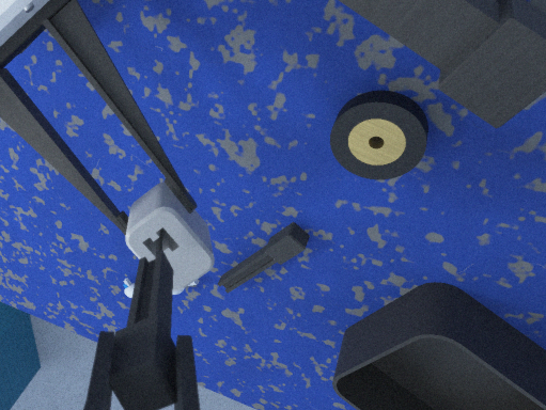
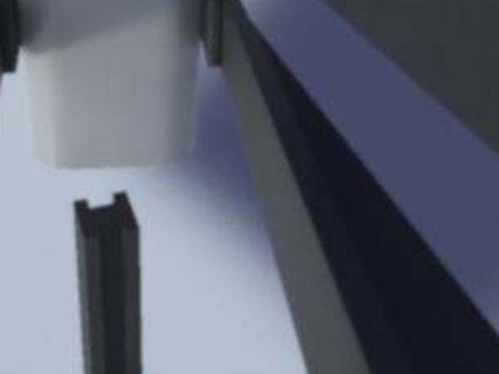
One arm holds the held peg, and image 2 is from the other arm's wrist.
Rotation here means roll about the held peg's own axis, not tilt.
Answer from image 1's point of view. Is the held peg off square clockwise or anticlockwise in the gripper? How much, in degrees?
29° anticlockwise
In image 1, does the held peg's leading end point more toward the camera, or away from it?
Away
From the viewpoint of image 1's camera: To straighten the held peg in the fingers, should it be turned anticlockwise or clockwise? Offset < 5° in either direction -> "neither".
Clockwise
